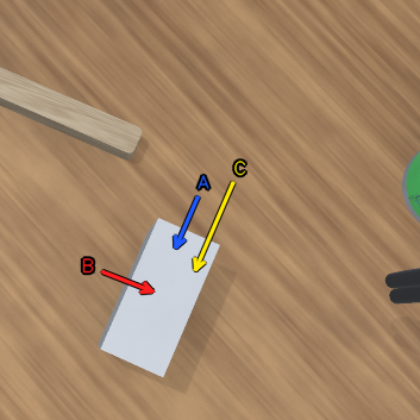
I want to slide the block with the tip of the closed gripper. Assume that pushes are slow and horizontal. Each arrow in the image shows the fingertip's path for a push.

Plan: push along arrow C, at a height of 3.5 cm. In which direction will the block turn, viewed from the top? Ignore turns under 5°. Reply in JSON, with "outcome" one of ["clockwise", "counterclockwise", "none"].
{"outcome": "clockwise"}
